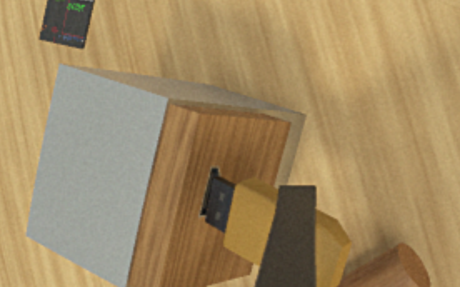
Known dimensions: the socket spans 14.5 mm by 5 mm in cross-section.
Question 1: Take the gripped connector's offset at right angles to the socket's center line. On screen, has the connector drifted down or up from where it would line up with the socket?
Down
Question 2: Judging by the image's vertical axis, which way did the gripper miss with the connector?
Down
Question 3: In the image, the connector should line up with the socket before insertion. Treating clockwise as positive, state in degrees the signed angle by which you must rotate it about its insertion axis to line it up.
+13°
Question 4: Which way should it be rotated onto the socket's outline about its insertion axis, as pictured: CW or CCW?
CW
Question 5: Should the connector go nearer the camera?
No
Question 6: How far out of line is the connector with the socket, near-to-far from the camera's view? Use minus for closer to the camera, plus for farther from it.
-5.0 mm
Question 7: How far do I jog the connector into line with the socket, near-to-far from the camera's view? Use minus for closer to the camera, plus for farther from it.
+5.0 mm
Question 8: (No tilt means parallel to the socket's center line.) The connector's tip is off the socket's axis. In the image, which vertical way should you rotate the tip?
Down
